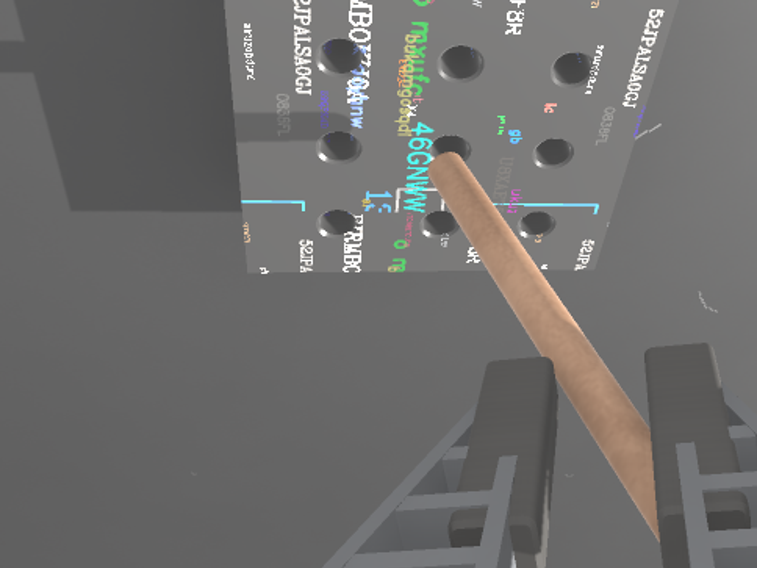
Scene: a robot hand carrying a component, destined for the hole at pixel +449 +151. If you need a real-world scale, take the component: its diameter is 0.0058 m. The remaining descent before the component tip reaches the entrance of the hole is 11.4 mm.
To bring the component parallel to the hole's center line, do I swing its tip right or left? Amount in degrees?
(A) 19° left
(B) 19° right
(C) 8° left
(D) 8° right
B
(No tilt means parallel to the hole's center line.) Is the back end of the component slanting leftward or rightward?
It slants rightward.
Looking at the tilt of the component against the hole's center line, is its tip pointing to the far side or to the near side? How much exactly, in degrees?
3° to the far side
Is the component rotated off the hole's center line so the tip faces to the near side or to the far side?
far side
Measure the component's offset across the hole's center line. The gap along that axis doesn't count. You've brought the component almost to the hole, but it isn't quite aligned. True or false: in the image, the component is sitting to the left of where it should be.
True
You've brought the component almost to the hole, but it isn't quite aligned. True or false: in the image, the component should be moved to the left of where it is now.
False
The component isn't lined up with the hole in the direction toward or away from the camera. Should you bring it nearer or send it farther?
Farther
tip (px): [444, 167]
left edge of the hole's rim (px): [430, 152]
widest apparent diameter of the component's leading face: 37 px
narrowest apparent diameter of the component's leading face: 27 px
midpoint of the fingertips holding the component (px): [601, 377]
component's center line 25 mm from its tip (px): [515, 273]
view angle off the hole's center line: 42°
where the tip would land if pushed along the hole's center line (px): [440, 120]
